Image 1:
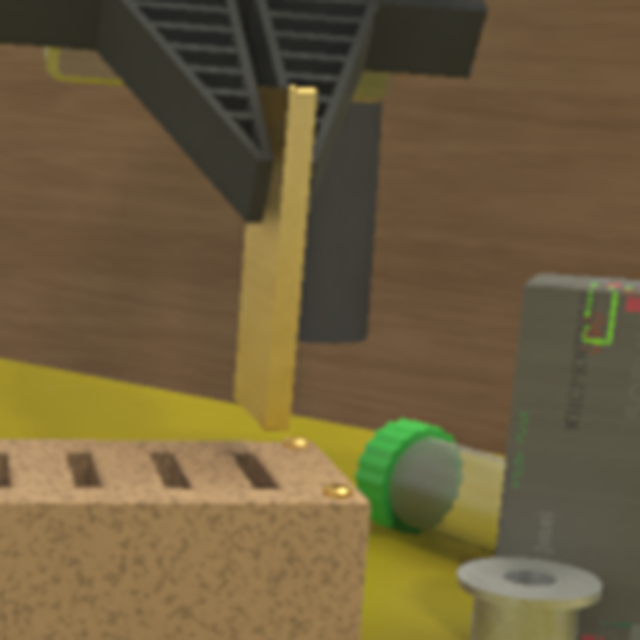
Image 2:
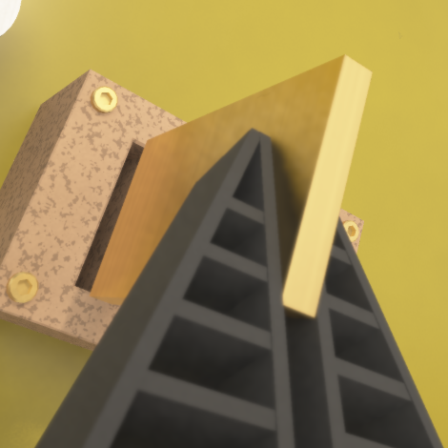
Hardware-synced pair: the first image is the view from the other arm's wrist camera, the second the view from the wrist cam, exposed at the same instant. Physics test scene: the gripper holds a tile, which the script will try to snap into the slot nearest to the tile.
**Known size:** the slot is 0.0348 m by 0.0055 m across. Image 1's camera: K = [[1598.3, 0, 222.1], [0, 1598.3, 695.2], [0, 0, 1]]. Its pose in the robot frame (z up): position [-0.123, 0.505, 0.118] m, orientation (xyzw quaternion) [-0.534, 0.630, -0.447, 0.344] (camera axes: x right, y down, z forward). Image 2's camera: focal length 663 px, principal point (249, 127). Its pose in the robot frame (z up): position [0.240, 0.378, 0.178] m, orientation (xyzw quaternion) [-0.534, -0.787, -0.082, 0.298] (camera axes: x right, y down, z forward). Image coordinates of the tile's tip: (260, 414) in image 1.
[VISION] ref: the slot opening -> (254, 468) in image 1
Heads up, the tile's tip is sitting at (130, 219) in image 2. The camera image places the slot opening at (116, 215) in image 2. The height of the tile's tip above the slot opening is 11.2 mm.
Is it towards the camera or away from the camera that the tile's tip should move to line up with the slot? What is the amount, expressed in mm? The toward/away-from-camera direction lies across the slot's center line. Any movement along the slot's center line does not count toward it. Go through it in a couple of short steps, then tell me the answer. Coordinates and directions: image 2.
Image 2: tip at (130, 219), slot at (116, 215)
Image 1: tip at (260, 414), slot at (254, 468)
Let g be the gap along the axis, d the offset away from image 2's camera, and s the offset downward in image 2
s ≈ 1.4 mm
In image 2 it looks 2.5 mm out along the axis: 0.39 g + 0.92 d - 0.01 s = 2.5
In image 1 it looks 11.5 mm out along the axis: 0.97 g - 0.16 d + 0.16 s = 11.5
Solving: g = 11.3 mm, d = -2.1 mm
Answer: away, 2.1 mm
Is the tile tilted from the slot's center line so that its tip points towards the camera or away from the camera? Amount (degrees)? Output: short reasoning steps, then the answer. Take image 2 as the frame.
If it were straight, the tile would be seen about 24° from end-on
It's seen about 23° from end-on
Its back end leans 24 - 23 = 1° towards the camera, so its tip points away from the camera
Answer: away, 1°
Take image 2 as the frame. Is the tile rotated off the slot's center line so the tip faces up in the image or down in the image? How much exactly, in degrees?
0°
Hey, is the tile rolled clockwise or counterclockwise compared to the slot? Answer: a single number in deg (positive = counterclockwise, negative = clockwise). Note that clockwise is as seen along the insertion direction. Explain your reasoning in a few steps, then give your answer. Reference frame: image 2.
Across its tip, its midline runs from (100, 300) to (157, 145)
Matched to the slot, that would run from (98, 299) to (158, 146)
So it's rolled about 1° counterclockwise
Answer: 1
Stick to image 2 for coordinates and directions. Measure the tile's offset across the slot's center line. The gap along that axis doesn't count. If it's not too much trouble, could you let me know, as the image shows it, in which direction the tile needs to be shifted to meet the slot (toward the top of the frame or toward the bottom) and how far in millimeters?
Toward the top of the frame, 1.4 mm
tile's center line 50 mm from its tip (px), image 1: (278, 170)
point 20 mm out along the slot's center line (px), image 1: (259, 375)
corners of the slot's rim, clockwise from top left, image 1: (229, 450), (253, 450), (282, 488), (256, 488)
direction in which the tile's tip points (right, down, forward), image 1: [-0.07, 0.93, 0.35]
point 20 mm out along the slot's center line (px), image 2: (156, 206)
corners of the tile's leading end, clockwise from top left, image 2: (146, 140), (167, 150), (112, 304), (88, 296)
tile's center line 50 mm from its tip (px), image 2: (262, 192)
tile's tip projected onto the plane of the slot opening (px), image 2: (109, 223)
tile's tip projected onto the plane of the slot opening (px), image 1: (257, 466)
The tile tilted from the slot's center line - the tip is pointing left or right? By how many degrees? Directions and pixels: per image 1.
left, 1°
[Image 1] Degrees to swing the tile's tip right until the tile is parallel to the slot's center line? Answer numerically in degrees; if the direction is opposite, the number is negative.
1
